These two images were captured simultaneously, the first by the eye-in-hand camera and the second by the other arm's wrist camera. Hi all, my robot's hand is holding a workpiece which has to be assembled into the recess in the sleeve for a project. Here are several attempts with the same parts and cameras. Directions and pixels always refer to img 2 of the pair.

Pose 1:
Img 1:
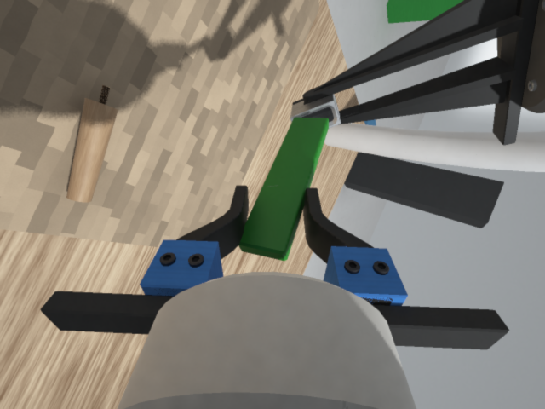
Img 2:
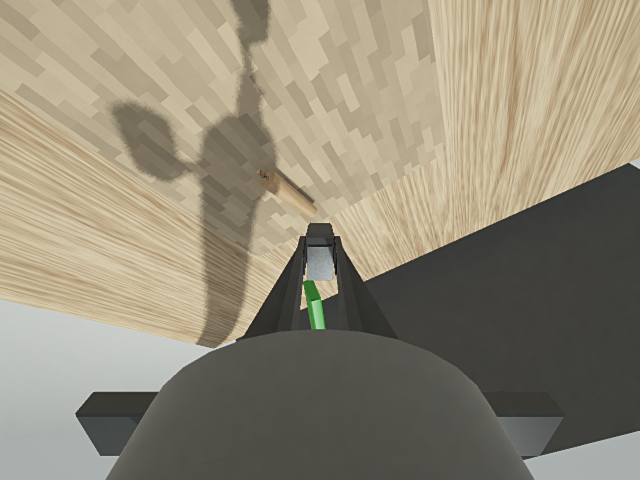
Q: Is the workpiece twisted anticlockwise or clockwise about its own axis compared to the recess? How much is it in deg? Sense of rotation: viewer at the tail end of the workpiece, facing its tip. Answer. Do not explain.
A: Clockwise, 16°

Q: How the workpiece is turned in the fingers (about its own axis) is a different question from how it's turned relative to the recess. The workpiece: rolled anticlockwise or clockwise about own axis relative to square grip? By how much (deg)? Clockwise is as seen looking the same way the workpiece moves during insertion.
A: Anticlockwise, 12°

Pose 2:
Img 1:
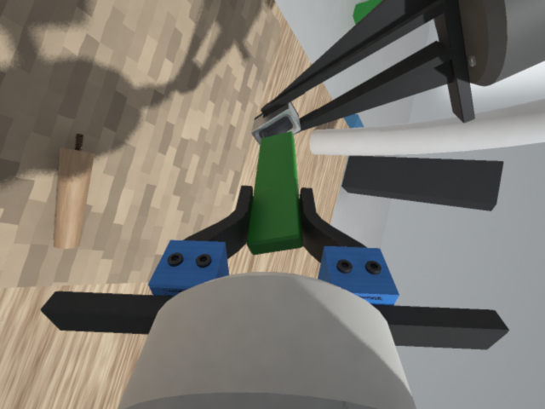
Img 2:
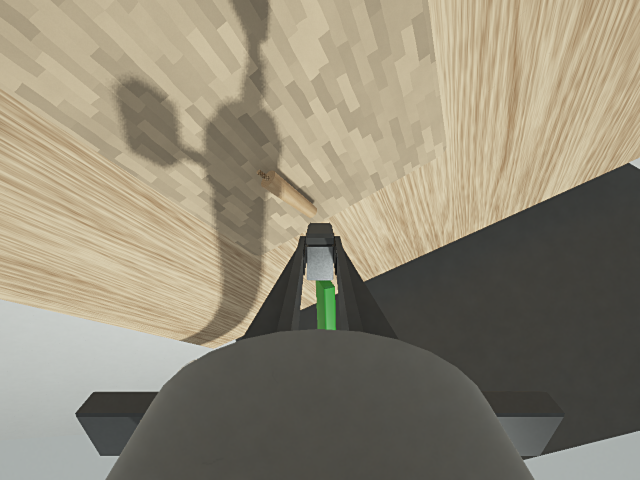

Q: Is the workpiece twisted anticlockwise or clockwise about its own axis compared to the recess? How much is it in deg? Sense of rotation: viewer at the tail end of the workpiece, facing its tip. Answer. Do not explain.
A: Clockwise, 17°

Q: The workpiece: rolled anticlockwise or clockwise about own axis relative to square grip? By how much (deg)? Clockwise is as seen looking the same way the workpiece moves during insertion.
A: Anticlockwise, 17°
